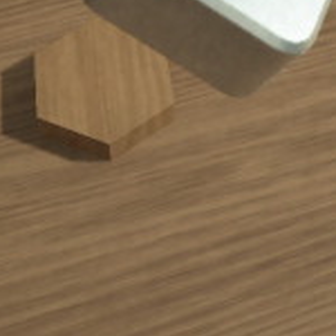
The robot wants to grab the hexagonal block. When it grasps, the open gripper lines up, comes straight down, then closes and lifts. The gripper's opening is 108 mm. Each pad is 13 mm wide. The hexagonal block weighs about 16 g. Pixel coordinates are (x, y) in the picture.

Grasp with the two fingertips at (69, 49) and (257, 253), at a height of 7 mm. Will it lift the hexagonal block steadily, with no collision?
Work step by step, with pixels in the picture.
Way in: a finger hits the hexagonal block at (76, 29).
Answer: No
